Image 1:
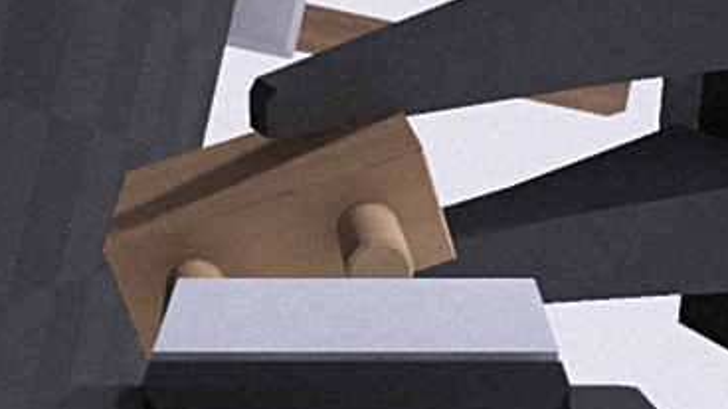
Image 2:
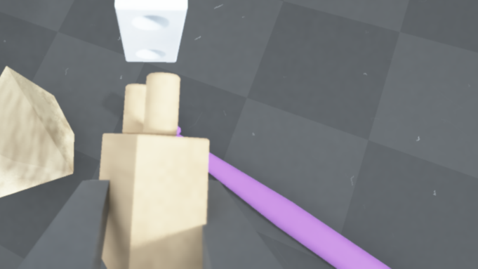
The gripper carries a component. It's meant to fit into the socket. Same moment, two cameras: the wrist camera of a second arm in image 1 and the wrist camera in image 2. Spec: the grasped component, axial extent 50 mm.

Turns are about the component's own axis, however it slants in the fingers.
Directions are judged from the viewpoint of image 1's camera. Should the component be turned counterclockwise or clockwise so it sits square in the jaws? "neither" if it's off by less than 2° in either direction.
Clockwise
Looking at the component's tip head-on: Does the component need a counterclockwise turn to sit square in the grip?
No
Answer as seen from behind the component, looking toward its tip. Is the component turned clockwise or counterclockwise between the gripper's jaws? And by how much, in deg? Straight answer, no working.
17° clockwise
